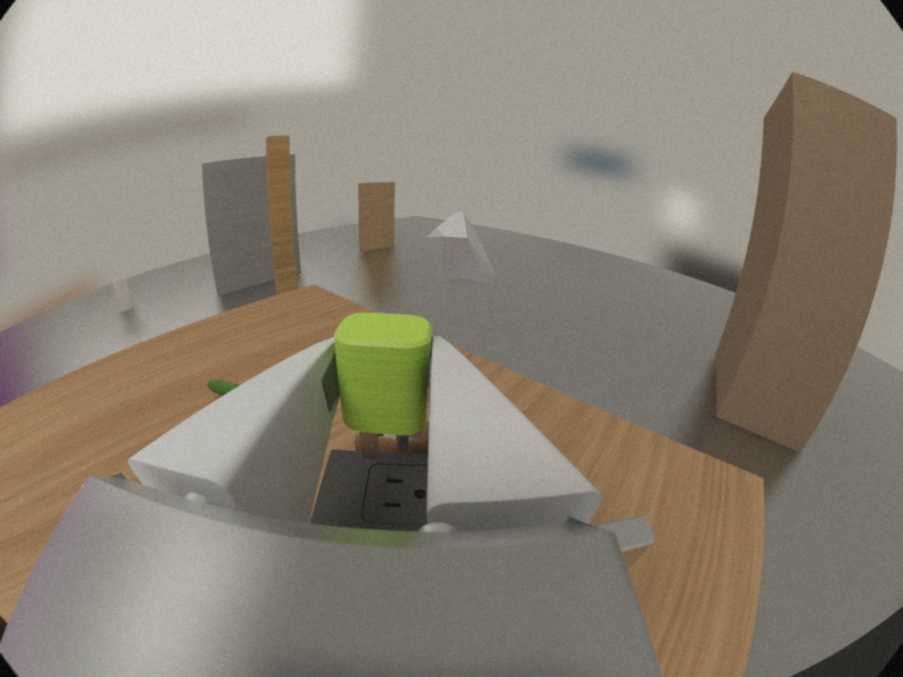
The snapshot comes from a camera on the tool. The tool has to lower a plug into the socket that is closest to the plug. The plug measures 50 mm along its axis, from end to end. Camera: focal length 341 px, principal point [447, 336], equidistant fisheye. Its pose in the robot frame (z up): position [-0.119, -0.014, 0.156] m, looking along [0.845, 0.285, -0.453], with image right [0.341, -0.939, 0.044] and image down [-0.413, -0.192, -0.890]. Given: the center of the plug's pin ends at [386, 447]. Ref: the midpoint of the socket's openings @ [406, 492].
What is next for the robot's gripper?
Tilt the plug's upper end 2.1° left, pivoting on its tip. Shift the plug 6.1 mm right and 5.7 mm to the near side. Then guide it straight in.
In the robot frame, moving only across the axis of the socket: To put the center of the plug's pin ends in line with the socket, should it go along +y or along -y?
-y
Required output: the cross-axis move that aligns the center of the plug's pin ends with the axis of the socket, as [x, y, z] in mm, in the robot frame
[-1.9, -8.1, 0.0]
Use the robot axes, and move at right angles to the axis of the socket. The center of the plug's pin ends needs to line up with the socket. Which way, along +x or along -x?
-x
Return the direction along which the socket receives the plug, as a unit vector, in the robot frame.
[0.00, 0.00, -1.00]
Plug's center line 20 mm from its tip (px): [385, 405]
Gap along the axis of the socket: 22.1 mm
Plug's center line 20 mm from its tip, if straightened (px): [383, 406]
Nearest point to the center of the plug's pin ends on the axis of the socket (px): [404, 457]
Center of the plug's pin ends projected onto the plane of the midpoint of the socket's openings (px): [390, 483]
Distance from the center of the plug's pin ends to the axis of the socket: 8.3 mm
